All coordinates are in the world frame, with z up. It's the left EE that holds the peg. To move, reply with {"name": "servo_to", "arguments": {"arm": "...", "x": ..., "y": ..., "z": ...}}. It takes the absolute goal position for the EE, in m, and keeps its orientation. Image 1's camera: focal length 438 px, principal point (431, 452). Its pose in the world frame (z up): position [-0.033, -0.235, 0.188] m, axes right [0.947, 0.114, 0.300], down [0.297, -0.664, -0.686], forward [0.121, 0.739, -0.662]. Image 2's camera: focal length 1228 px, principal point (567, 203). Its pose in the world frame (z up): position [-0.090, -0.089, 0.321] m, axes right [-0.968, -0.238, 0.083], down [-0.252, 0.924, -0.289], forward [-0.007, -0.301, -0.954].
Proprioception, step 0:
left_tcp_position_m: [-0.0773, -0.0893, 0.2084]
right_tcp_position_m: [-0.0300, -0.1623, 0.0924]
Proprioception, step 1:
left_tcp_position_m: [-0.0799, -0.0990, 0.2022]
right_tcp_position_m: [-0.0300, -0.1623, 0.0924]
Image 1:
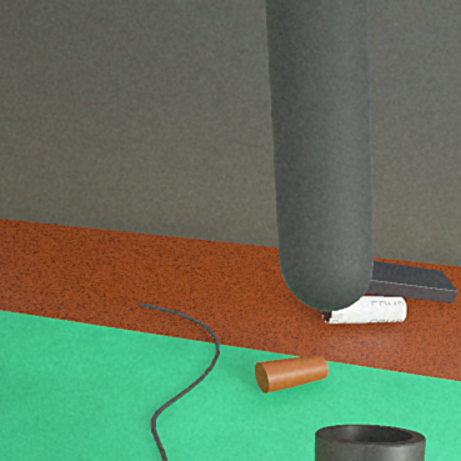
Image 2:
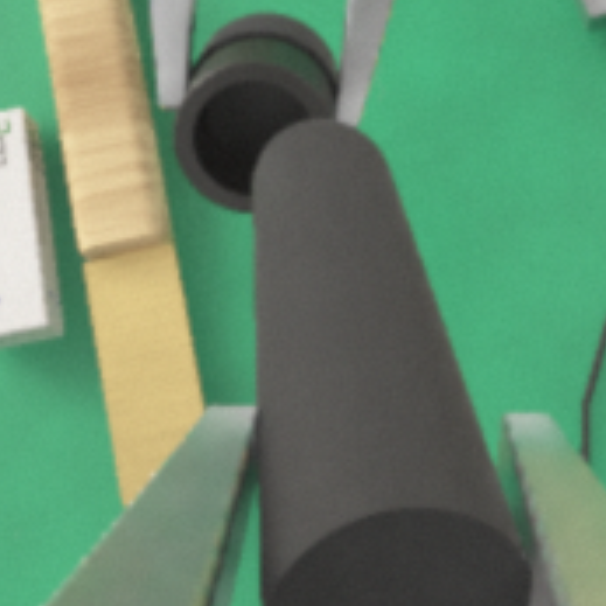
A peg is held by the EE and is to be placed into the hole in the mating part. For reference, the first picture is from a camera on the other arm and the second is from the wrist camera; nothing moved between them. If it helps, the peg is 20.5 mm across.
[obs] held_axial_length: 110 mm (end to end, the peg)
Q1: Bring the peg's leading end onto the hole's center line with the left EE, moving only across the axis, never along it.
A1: {"name": "servo_to", "arguments": {"arm": "left", "x": -0.0695, "y": -0.0939, "z": 0.2022}}
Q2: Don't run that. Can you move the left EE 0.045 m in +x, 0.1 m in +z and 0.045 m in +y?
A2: {"name": "servo_to", "arguments": {"arm": "left", "x": -0.0349, "y": -0.0540, "z": 0.3022}}
